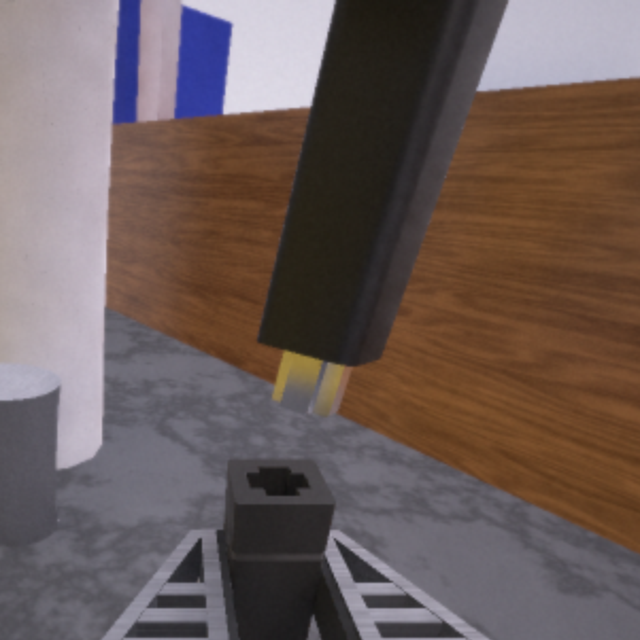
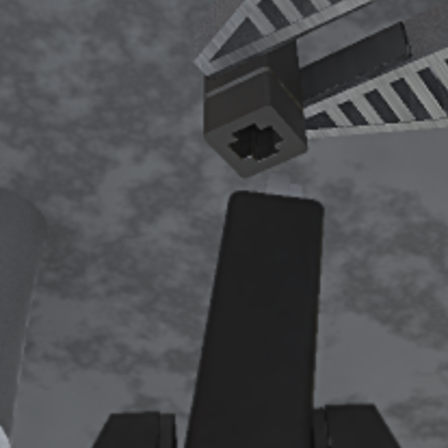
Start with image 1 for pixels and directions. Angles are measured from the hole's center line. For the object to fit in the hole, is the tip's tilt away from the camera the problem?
No

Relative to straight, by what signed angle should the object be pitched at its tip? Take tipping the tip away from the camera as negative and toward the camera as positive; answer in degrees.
-6.0°

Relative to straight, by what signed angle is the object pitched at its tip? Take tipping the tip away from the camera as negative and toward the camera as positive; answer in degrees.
+6.0°

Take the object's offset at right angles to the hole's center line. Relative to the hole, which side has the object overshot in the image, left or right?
Right

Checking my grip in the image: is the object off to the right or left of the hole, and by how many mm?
Right, 1.5 mm

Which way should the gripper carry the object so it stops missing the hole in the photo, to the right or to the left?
It should carry it to the left.

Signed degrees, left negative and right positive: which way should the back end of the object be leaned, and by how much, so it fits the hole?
-8.0°

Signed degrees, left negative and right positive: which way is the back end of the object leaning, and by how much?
+8.0°

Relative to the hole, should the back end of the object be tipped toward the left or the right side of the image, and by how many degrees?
Toward the left side, 8.0 degrees

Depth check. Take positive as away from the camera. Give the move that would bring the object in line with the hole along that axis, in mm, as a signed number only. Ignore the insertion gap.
+2.8
